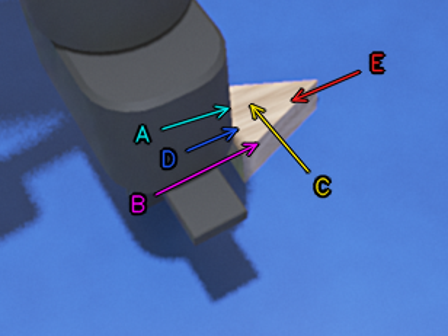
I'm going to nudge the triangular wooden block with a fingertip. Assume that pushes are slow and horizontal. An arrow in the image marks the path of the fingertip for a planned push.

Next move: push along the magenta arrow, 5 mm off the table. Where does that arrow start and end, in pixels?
From (155, 194) to (256, 144)

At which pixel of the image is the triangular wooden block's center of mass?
(254, 121)

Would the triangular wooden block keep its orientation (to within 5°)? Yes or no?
No
